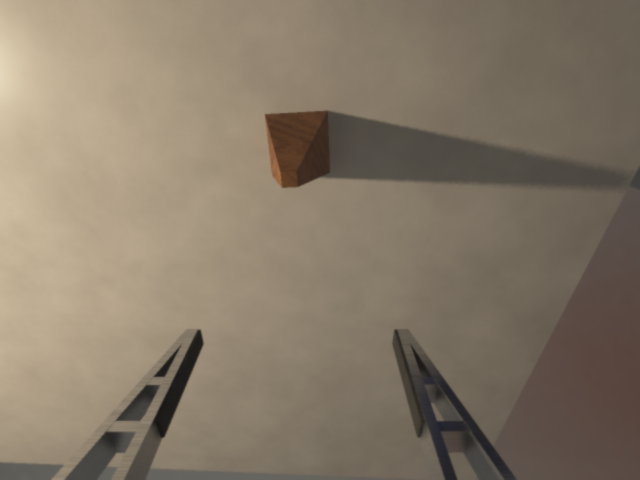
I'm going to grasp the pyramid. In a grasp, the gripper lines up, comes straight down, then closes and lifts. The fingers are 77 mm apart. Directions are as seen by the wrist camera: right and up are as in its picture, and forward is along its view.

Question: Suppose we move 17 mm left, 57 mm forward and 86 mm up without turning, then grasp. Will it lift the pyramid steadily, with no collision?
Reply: Yes.

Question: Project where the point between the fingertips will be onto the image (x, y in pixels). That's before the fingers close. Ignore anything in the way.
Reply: (274, 158)

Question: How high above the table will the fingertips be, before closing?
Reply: 53 mm
